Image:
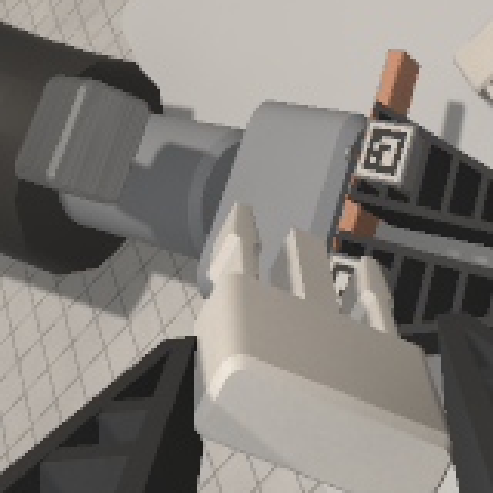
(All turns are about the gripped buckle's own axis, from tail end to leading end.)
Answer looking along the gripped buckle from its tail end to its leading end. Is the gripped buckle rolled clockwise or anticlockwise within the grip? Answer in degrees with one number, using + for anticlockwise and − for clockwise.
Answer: -32.1
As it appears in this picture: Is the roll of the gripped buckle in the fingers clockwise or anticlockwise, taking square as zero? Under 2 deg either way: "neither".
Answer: clockwise
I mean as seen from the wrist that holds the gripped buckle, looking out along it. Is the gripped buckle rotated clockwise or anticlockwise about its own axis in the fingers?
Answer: clockwise
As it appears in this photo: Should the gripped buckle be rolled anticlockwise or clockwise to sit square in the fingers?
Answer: anticlockwise
